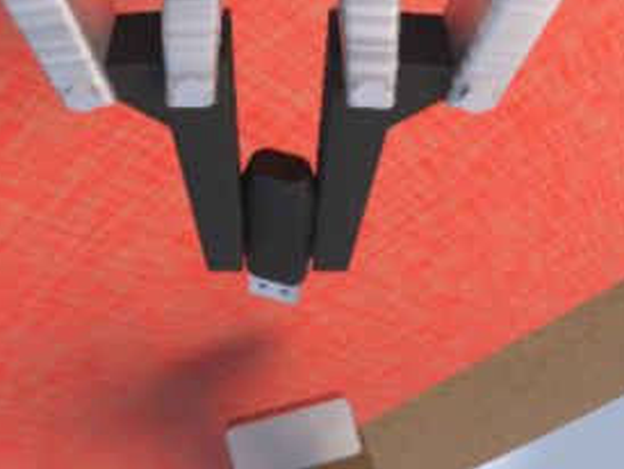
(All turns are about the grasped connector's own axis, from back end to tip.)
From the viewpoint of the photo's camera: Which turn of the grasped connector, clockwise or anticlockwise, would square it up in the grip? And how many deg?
17° anticlockwise

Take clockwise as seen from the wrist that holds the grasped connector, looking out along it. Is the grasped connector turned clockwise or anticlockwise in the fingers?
clockwise

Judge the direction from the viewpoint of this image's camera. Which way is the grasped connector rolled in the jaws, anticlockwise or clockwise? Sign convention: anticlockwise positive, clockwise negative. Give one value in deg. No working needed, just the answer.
-17

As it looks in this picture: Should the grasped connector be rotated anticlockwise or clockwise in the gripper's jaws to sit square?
anticlockwise
